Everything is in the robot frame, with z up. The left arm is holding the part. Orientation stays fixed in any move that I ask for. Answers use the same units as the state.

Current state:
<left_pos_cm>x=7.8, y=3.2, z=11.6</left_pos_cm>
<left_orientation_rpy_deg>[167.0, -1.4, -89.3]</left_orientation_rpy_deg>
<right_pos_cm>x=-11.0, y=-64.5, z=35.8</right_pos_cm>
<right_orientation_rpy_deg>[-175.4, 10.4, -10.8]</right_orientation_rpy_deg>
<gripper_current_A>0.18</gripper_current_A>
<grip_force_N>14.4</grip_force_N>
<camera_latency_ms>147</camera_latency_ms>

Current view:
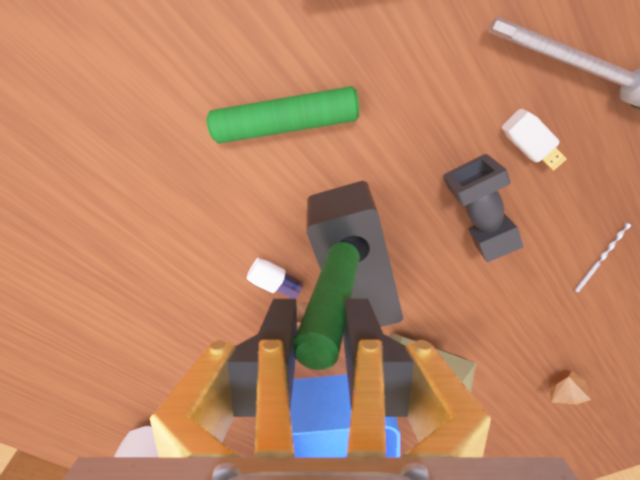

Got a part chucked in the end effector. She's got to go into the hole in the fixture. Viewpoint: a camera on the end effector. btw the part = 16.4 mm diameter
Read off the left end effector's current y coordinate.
3.2 cm
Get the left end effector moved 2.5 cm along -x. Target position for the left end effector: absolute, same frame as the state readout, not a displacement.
x=5.3, y=3.2, z=11.6
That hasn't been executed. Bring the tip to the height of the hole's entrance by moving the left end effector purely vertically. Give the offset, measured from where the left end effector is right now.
x=0.0, y=0.0, z=-0.4
